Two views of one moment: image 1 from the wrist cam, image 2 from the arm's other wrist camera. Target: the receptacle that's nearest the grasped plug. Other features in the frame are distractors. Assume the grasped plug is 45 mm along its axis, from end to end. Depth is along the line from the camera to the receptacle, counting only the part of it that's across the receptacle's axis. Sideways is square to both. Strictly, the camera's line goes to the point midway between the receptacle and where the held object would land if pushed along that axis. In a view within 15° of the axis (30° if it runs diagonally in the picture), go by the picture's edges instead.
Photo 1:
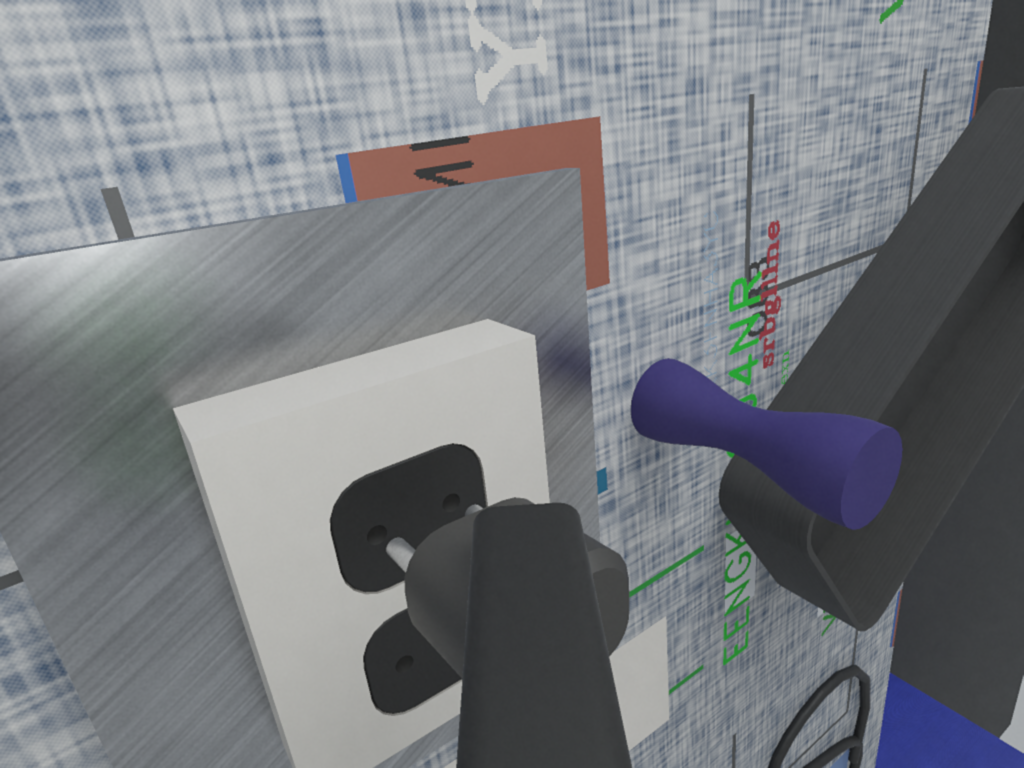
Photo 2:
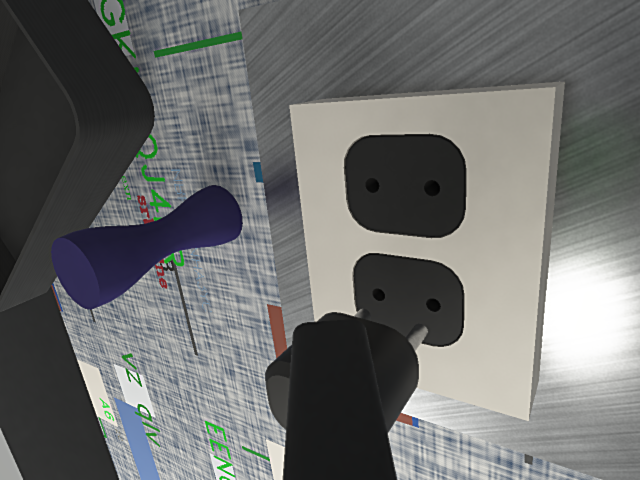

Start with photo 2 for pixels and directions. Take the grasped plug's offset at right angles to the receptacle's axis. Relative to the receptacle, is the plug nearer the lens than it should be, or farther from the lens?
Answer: Farther
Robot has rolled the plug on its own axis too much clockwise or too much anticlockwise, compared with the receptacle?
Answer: clockwise
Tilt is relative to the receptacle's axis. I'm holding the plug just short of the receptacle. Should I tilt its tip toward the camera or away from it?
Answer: Away from the camera.
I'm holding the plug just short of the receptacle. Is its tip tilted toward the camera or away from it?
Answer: Toward the camera.
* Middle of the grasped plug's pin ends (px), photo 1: [434, 529]
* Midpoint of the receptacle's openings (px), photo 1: [415, 518]
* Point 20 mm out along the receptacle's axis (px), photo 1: [458, 559]
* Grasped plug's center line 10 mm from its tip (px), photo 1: [458, 548]
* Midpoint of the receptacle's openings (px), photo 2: [405, 299]
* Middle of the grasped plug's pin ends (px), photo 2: [392, 321]
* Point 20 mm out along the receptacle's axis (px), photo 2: [379, 330]
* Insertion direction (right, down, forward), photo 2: [0.53, -0.34, 0.78]
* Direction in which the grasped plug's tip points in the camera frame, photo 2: [0.55, -0.37, 0.74]
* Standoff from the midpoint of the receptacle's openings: 10.3 mm
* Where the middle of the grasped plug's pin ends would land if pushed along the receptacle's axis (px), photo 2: [405, 306]
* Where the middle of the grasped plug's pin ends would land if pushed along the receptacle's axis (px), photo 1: [413, 509]
